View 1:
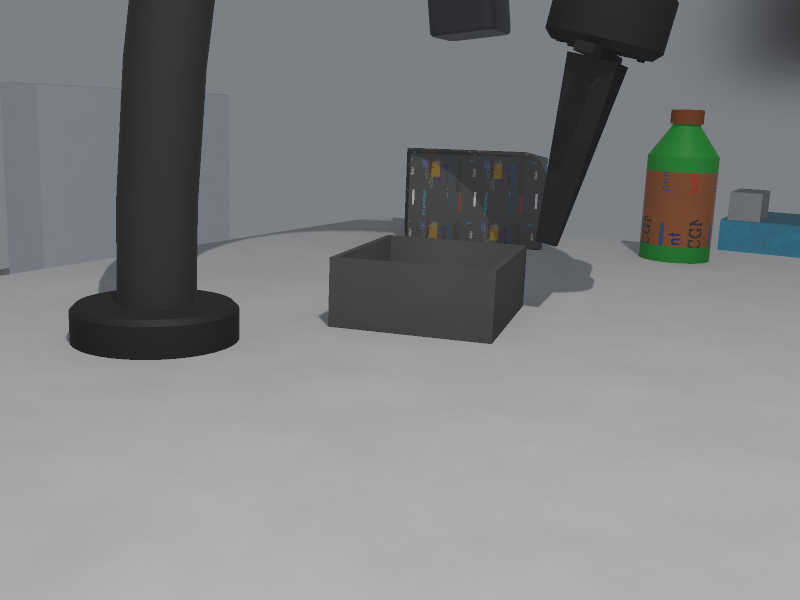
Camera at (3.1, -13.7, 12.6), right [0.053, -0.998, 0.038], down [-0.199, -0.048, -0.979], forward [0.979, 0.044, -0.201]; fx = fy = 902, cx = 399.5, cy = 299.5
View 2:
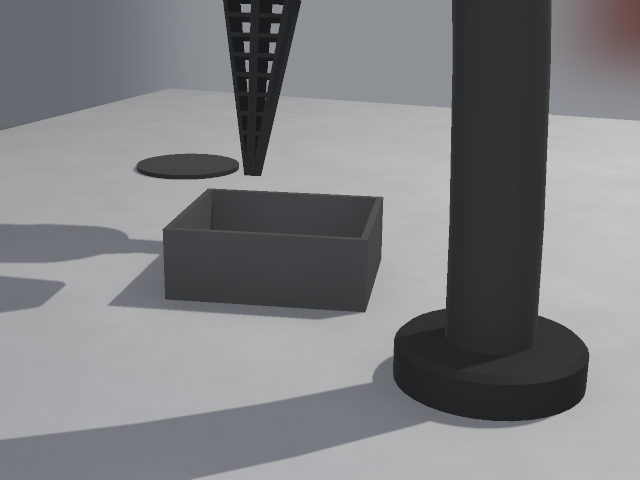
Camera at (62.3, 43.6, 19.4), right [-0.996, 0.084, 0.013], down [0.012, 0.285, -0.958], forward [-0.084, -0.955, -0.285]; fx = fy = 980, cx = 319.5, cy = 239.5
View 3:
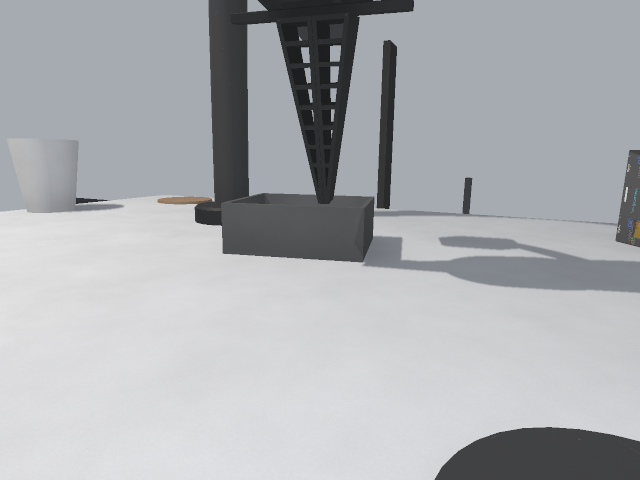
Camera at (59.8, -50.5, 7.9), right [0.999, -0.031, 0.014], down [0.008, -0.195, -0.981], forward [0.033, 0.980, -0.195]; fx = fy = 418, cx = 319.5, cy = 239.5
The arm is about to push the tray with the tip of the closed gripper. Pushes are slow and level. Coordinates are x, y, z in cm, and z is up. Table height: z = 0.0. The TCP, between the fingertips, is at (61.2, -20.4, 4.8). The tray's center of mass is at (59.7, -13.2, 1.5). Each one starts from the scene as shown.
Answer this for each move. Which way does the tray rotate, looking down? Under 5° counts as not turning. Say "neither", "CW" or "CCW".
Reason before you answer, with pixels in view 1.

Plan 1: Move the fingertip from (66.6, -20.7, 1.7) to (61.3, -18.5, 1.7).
Center of mass: (433, 292)
Path: (540, 275) to (514, 288)
Looking along the push, its line passes 4.2 cm left of the center of mass.
Pushing on the left turns it clockwise.
Answer: CW

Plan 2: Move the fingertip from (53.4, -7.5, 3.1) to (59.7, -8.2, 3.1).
Center of mass: (433, 292)
Path: (332, 281) to (356, 264)
Looking along the push, its line passes 5.0 cm left of the center of mass.
Pushing on the left turns it clockwise.
Answer: CW

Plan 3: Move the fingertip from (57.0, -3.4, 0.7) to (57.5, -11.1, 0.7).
Center of mass: (433, 292)
Path: (272, 305) to (397, 309)
Looking along the push, its line passes 2.0 cm right of the center of mass.
Pushing on the right turns it counterclockwise.
Answer: CCW

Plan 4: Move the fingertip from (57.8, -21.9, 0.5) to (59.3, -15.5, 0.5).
Center of mass: (433, 292)
Path: (573, 320) to (468, 310)
Looking along the push, its line passes 0.1 cm right of the center of mass.
That leaves almost no lever to turn it.
Answer: neither

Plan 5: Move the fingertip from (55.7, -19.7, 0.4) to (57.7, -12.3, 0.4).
Center of mass: (433, 292)
Path: (540, 328) to (416, 315)
Looking along the push, its line passes 2.2 cm left of the center of mass.
Pushing on the left turns it clockwise.
Answer: CW

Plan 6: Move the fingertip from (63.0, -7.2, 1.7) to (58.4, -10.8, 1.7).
Center of mass: (433, 292)
Path: (345, 276) to (393, 291)
Looking along the push, its line passes 2.8 cm right of the center of mass.
Pushing on the right turns it counterclockwise.
Answer: CCW

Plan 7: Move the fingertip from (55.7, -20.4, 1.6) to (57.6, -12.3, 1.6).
Center of mass: (433, 292)
Path: (553, 310) to (417, 297)
Looking along the push, its line passes 2.3 cm left of the center of mass.
Pushing on the left turns it clockwise.
Answer: CW

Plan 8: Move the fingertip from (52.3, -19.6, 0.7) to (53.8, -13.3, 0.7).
Center of mass: (433, 292)
Path: (543, 337) to (432, 326)
Looking along the push, its line passes 5.7 cm left of the center of mass.
Pushing on the left turns it clockwise.
Answer: CW
